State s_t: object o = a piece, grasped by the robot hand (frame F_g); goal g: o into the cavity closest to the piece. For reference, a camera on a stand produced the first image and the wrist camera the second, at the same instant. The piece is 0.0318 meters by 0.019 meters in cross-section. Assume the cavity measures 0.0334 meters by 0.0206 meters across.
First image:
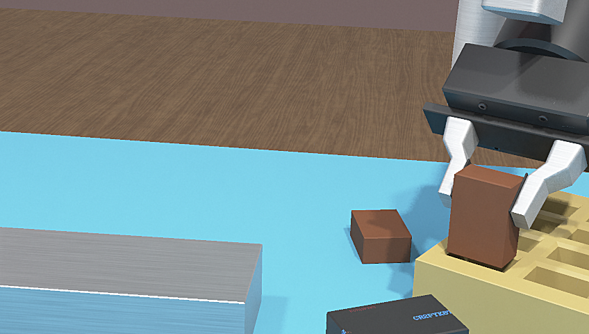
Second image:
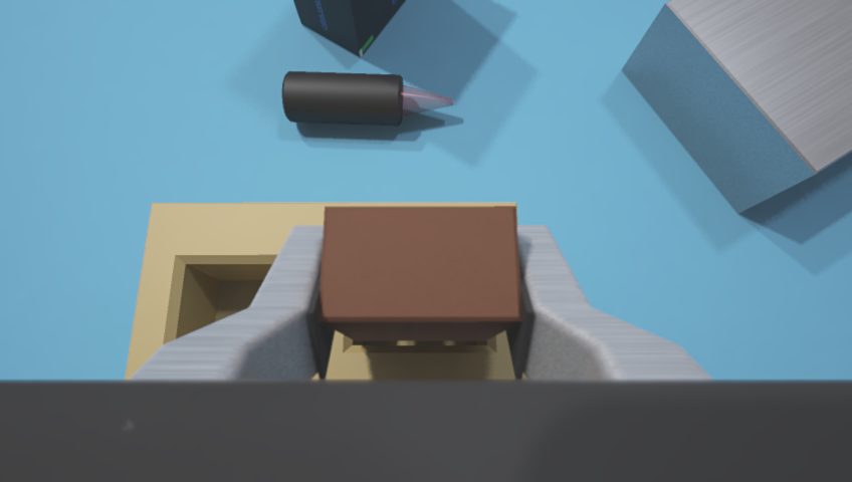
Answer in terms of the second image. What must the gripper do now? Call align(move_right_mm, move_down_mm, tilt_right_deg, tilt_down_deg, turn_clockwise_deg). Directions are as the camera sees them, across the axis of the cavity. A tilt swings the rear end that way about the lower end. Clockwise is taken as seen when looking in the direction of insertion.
align(-0.2, 0.1, 0, 0, 0)
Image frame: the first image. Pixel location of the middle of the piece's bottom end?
(481, 254)
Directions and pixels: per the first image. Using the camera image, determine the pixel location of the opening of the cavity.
(481, 255)
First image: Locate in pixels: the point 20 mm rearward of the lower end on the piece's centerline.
(485, 220)
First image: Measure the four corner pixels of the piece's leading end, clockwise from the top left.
(448, 252), (462, 241), (514, 257), (500, 268)
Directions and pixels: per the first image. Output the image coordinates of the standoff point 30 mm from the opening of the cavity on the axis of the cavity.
(487, 203)
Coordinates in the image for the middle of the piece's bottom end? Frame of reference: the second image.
(420, 302)
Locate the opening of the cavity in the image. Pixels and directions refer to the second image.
(419, 302)
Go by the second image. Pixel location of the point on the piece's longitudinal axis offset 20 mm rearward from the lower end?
(420, 288)
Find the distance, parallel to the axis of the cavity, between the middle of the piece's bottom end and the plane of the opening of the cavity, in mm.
0.2 mm
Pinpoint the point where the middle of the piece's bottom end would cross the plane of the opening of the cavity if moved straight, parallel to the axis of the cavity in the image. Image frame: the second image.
(420, 302)
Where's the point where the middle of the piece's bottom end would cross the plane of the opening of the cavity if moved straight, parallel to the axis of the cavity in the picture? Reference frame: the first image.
(481, 254)
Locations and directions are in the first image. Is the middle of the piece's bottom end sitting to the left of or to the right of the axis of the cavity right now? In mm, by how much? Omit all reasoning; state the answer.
left, 0.2 mm
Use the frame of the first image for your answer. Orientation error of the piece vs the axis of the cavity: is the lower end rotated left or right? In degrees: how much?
0 degrees
